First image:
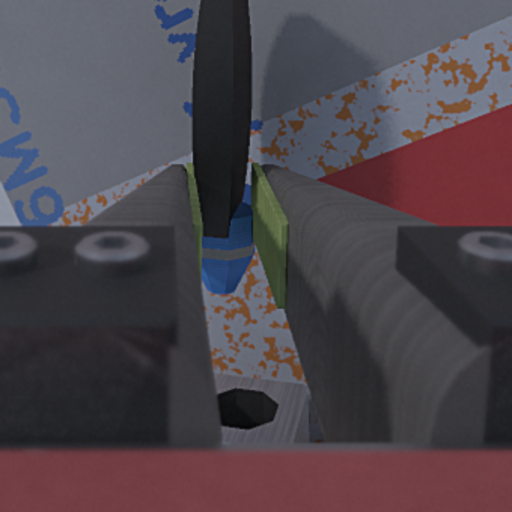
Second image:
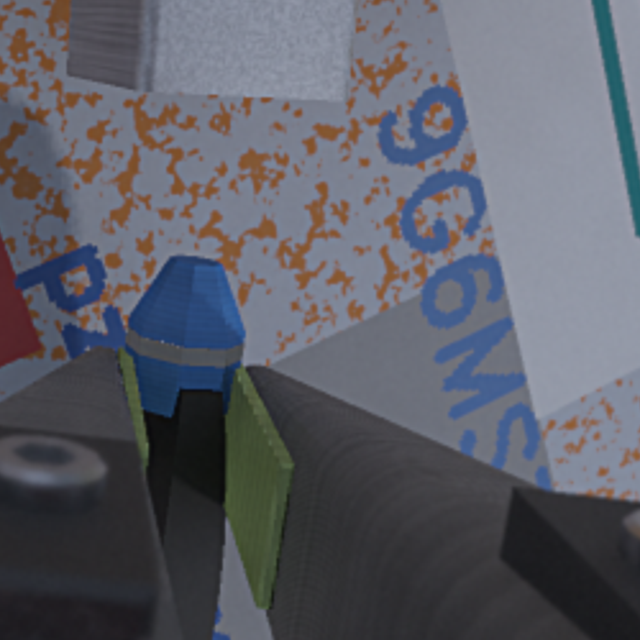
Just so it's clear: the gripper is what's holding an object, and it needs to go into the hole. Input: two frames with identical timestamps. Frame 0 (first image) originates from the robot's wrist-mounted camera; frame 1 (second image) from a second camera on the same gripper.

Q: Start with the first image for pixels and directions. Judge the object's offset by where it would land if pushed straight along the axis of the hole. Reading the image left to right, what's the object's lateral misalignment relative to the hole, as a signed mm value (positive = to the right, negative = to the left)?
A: -2.6 mm
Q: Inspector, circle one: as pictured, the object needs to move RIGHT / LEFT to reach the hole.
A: Right
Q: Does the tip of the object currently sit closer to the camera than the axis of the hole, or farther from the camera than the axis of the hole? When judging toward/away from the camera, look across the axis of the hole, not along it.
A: farther
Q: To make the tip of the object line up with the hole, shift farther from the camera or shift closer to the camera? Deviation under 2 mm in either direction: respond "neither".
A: closer
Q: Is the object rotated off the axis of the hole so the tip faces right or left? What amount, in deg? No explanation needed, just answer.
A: 3 degrees left
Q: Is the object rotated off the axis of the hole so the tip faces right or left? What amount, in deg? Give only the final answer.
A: 3 degrees left
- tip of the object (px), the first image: (221, 288)
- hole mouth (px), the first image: (241, 407)
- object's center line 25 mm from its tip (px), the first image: (223, 151)
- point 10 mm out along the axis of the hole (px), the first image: (239, 352)
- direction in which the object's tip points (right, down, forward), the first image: [0.00, 0.99, 0.17]
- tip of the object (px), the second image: (196, 260)
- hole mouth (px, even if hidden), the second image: (200, 87)
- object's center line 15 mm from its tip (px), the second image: (175, 404)
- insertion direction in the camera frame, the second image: [0.07, -0.98, -0.19]
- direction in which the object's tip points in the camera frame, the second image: [0.12, -0.98, -0.17]
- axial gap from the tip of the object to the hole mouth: 17.6 mm
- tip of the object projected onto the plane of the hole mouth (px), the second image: (211, 83)
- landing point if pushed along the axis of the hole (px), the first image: (225, 380)
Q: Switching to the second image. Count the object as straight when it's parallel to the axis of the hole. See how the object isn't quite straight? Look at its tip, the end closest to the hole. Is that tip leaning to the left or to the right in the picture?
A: Right
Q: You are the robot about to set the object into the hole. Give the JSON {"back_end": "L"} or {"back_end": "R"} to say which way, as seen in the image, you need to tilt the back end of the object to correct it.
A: {"back_end": "R"}
